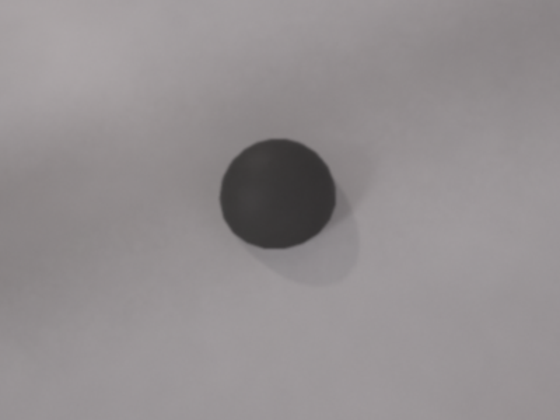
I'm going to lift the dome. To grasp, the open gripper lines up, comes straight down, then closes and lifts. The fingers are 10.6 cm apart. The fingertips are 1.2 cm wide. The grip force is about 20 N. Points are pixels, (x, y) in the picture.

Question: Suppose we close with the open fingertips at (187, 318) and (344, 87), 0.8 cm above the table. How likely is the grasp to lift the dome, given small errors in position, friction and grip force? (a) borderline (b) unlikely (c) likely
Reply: a
